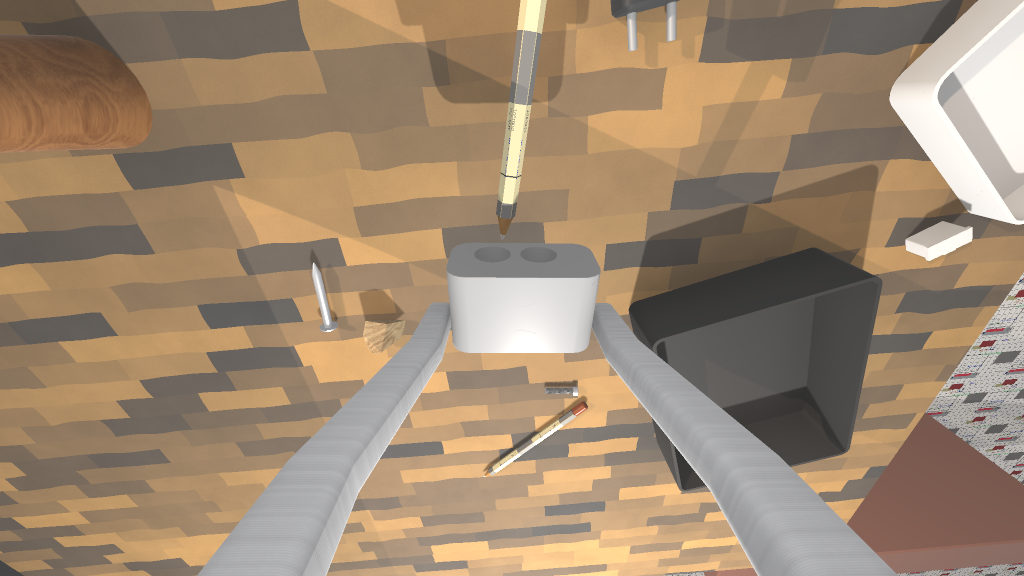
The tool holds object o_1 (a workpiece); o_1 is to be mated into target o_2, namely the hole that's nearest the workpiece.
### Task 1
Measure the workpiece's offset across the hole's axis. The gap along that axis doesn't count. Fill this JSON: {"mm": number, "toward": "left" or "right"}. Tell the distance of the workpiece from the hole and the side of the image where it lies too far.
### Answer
{"mm": 4.0, "toward": "right"}
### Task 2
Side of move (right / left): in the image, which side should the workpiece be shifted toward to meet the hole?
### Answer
Left
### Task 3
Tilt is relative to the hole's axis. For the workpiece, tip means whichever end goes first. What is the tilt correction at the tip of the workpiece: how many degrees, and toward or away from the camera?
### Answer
2.6° toward the camera
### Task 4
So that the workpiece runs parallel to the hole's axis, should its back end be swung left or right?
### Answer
left
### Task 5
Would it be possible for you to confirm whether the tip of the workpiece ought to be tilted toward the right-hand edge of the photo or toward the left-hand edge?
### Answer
It ought to be tilted toward the right-hand edge.
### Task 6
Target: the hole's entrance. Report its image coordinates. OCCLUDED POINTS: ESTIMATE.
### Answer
(492, 254)
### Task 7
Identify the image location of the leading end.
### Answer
(502, 239)
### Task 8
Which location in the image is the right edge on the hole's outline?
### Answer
(511, 254)
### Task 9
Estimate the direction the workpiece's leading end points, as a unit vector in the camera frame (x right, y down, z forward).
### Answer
[-0.13, 0.83, 0.54]
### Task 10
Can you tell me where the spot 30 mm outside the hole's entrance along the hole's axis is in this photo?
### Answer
(491, 180)
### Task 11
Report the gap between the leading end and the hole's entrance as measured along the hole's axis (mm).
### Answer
6.2
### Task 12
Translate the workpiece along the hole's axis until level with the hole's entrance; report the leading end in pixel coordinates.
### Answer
(502, 253)
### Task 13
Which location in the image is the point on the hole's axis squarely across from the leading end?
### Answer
(492, 240)
